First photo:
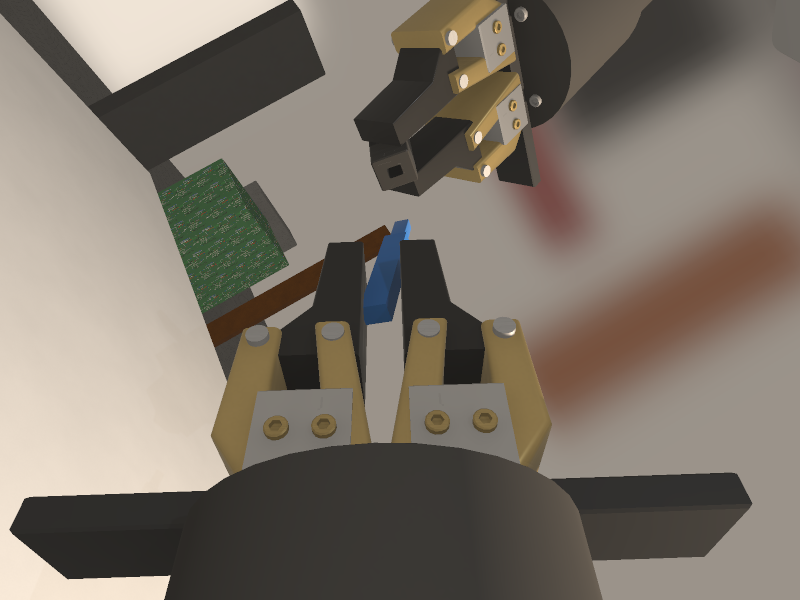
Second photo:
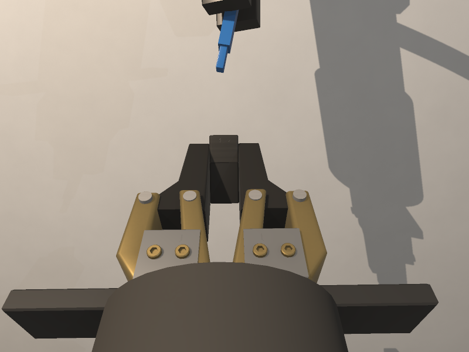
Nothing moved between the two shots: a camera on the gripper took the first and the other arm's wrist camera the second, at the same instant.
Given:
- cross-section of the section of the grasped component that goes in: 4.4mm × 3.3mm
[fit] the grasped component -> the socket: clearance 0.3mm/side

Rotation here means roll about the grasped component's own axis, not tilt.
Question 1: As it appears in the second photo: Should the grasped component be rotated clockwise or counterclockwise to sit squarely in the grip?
Counterclockwise
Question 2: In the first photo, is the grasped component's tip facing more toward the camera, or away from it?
Away
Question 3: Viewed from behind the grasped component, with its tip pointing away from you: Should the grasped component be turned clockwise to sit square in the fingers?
Yes
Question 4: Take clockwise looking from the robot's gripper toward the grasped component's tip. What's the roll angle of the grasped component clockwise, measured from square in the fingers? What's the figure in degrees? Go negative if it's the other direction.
-15.1
